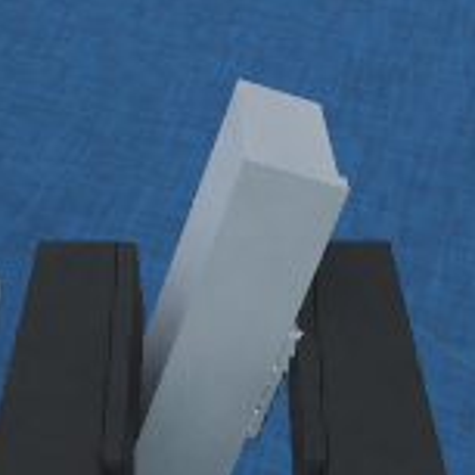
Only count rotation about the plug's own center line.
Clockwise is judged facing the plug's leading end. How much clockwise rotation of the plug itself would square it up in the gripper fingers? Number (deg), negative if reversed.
18.4
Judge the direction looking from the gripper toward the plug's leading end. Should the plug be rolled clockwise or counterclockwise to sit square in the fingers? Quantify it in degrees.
18.4° counterclockwise
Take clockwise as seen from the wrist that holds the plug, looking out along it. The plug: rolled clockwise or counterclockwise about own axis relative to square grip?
Clockwise
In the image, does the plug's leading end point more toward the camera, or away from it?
Away
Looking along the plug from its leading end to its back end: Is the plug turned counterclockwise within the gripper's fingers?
Yes
